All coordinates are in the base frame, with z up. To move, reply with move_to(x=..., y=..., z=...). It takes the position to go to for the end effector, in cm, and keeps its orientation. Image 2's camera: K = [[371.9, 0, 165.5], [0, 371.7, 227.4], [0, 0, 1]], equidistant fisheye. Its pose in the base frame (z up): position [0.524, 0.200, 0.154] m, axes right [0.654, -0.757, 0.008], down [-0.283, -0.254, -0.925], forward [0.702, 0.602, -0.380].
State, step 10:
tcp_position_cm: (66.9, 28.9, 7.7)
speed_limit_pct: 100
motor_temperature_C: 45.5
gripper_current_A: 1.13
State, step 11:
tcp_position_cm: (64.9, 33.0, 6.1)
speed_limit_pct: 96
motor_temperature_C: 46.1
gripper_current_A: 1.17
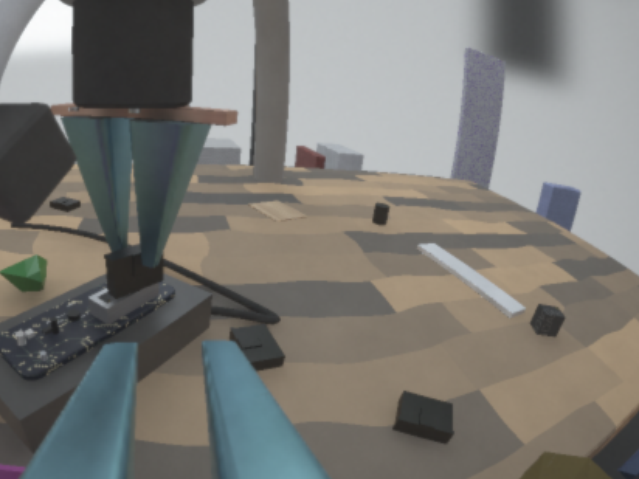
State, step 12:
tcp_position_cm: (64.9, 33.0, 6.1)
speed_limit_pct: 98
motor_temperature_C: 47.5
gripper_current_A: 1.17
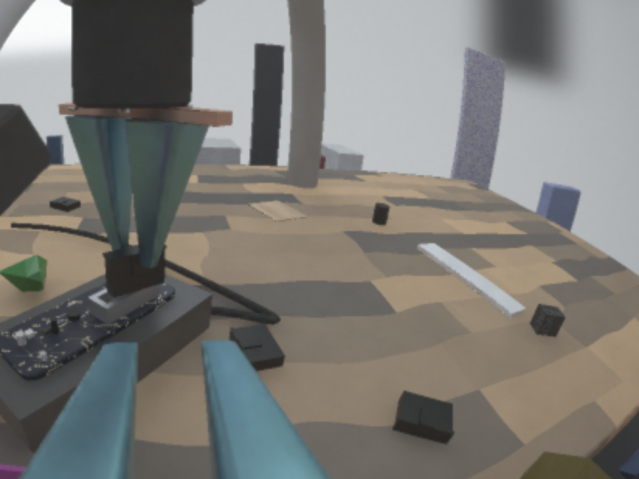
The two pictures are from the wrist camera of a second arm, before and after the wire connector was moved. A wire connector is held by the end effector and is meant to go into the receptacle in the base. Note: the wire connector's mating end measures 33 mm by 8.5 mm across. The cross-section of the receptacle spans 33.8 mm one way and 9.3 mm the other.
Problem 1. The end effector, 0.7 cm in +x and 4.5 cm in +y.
move_to(x=65.6, y=37.5, z=6.1)
